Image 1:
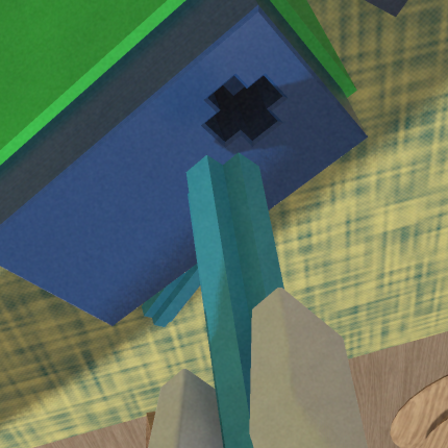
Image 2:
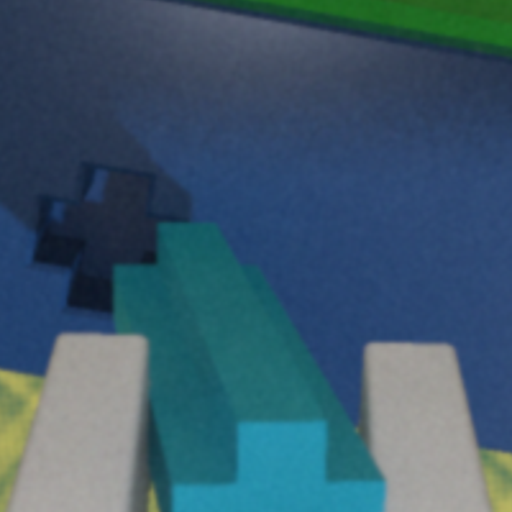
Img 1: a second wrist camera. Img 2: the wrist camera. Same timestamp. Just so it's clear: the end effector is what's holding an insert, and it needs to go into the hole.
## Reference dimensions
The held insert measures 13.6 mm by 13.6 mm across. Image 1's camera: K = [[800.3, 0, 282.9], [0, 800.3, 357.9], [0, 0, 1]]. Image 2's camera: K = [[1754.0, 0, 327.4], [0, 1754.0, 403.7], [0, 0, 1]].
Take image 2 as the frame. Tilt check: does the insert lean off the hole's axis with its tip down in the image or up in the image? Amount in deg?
1 deg up
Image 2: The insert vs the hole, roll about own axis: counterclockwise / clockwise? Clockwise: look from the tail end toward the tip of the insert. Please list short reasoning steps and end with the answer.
Across its tip, its midline runs from (114, 293) to (256, 292)
Matched to the hole, that would run from (115, 283) to (255, 302)
So it's rolled about 8° counterclockwise
Final answer: Counterclockwise
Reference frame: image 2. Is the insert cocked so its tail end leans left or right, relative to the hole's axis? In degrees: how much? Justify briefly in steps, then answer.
Tip at (185, 293)
50 mm back along its center line: (256, 468)
If it were straight, that would be at (152, 455)
The difference has a component of 103.9 px right
At about 14.65 px/mm, that's 103.9 / 14.65 = 7.1 mm
Its tail end leans asin(7.1 / 50) = 8° that way, so its tip points left
Final answer: 8 deg right
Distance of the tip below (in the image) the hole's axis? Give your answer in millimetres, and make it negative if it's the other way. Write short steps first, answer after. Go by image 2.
Tip at (185, 293), hole at (106, 243)
Gap along the axis ≈ 12.7 mm
Pushed straight in, it lands at (191, 265)
Its miss has a component of 22.3 px down in the image
Scale that way ≈ 9.64 px/mm
Offset = 22.3 / 9.64 = 2.3 mm
Final answer: +2.3
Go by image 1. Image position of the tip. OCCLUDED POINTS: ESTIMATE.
(222, 180)
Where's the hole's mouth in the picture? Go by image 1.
(244, 111)
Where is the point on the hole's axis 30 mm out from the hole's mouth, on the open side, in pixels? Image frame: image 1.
(288, 218)
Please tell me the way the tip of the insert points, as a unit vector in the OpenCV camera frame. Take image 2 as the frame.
[-0.17, -0.30, 0.94]
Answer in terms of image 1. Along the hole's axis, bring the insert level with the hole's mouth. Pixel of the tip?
(207, 137)
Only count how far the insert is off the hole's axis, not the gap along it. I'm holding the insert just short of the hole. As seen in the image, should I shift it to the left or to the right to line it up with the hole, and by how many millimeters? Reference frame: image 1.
To the right, 8.5 mm
